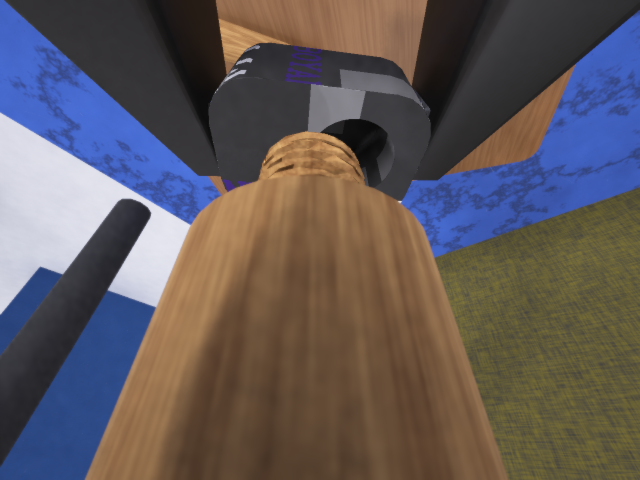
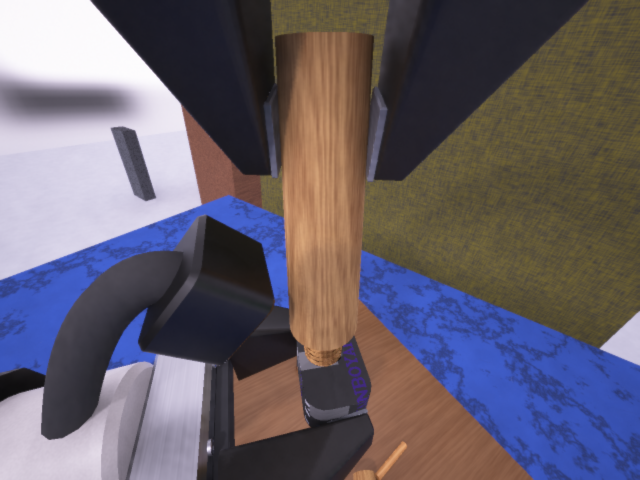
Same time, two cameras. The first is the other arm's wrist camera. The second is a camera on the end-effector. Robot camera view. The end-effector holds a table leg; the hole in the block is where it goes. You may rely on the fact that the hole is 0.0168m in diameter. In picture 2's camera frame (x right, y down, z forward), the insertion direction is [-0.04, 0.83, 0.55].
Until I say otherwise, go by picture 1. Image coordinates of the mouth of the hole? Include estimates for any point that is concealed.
(350, 161)

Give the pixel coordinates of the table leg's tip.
(311, 178)

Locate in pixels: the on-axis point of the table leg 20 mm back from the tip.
(308, 287)

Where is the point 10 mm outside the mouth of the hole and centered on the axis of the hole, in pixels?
(354, 195)

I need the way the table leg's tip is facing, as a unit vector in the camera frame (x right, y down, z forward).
[0.00, -0.74, 0.68]

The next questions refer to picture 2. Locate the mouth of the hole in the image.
(325, 348)

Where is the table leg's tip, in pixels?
(323, 349)

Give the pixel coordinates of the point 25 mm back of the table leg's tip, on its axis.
(323, 308)

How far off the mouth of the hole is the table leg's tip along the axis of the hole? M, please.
0.011 m

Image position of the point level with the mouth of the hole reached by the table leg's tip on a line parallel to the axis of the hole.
(322, 364)

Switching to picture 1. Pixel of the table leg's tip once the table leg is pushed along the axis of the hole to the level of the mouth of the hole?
(313, 142)

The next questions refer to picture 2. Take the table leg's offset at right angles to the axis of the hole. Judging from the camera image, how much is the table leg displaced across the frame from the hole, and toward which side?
1 mm toward the left

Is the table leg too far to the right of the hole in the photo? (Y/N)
N

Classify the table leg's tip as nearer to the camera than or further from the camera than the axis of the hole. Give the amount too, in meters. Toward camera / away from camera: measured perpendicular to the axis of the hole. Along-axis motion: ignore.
0.008 m nearer

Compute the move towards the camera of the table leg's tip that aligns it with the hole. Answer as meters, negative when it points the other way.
-0.008

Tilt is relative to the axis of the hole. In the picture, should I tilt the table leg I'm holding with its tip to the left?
Yes

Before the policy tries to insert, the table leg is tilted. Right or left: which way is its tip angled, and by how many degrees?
Right, 2 degrees

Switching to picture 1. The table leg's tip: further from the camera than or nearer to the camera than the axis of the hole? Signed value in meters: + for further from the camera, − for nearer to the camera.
-0.004

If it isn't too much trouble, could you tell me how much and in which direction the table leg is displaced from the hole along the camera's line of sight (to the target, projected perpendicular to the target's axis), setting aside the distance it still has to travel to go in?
4 mm toward the camera
